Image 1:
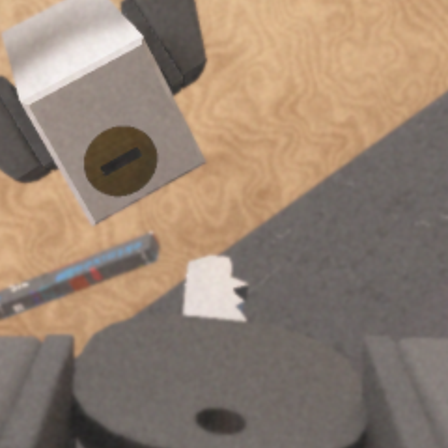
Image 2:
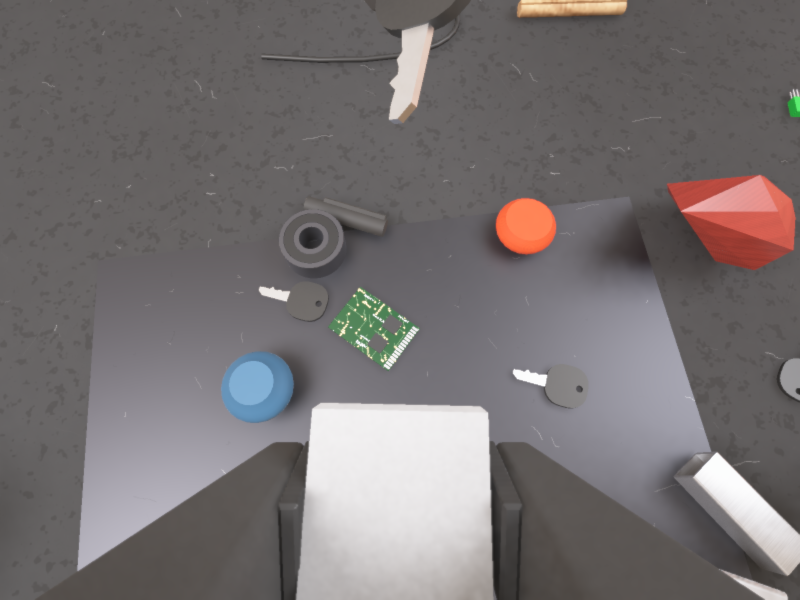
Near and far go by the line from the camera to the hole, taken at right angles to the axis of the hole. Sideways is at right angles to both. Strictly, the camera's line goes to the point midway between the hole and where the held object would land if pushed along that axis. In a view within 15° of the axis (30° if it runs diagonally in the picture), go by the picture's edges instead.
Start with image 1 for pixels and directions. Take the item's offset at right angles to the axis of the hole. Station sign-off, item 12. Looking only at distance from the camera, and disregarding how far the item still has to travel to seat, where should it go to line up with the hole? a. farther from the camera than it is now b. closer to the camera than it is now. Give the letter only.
a
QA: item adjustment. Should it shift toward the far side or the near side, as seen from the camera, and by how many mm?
Far side, 6.0 mm
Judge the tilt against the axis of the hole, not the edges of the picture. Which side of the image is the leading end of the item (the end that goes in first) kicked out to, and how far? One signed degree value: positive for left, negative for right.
-11.2°
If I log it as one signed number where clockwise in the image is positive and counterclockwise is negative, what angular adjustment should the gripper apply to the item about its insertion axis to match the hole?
-32.3°
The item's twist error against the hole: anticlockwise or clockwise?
The twist error is clockwise.
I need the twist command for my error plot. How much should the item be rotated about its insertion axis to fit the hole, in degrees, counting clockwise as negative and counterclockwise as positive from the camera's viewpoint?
32.3°
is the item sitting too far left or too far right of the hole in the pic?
too far right
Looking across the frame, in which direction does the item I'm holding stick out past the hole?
To the right.
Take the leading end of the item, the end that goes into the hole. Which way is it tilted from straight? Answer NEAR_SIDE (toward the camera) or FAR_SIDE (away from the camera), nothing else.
FAR_SIDE
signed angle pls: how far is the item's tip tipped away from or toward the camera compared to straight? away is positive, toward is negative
+13.9°
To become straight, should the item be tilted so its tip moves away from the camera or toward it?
It should be tilted so its tip moves toward the camera.
